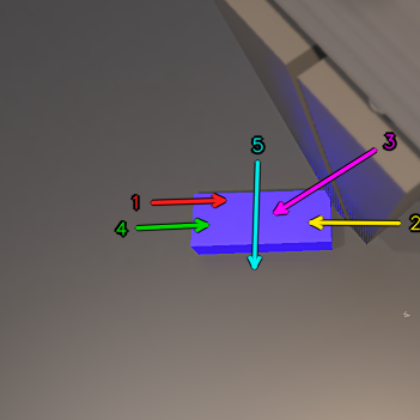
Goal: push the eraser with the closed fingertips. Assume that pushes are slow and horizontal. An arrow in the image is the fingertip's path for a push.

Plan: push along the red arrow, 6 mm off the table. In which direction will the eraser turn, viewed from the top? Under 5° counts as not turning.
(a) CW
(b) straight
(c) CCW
a
